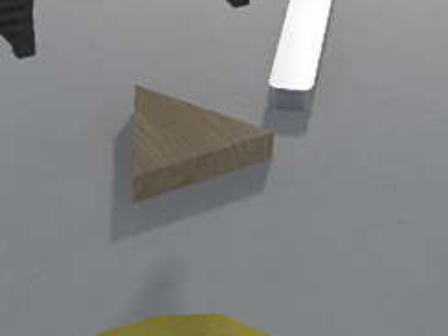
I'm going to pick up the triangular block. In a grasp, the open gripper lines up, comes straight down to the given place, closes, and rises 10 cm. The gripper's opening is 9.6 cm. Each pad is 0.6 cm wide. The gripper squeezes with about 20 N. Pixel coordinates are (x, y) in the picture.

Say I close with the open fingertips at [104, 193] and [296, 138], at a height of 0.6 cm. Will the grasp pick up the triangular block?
Yes
